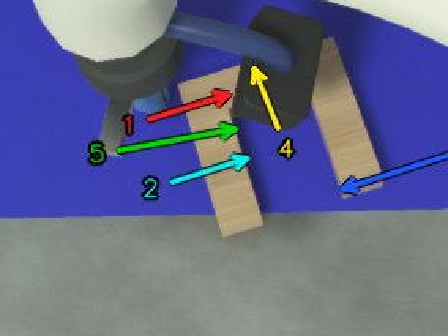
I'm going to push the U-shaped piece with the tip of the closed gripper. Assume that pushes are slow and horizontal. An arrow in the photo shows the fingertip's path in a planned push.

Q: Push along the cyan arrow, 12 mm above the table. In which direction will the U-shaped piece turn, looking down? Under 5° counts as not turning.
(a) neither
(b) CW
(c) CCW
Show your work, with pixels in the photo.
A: The push goes from (172, 182) to (247, 158).
In the photo, it goes mostly right.
The center of mass is at (275, 124).
The push's line passes below the center of mass.
Pushing right, below the center of mass, turns it counterclockwise.
Answer: c
